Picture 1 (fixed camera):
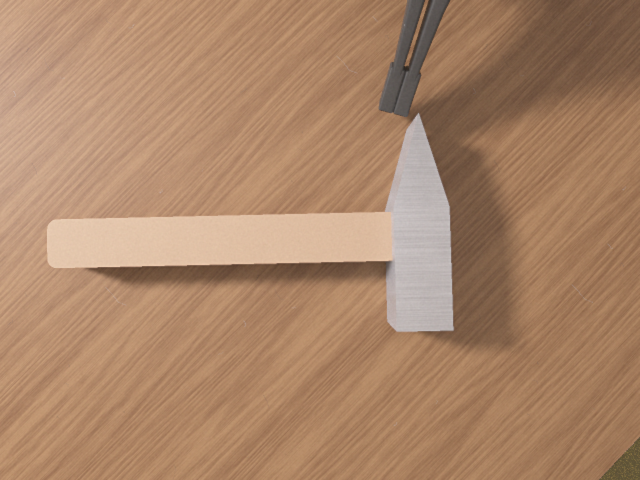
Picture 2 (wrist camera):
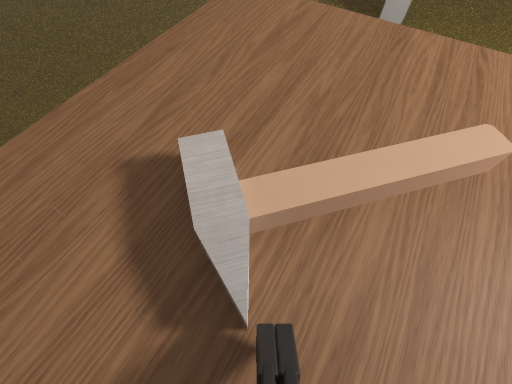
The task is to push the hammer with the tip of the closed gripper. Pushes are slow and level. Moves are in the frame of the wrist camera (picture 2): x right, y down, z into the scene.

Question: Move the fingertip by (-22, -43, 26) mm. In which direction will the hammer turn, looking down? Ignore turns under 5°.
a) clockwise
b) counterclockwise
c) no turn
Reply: a
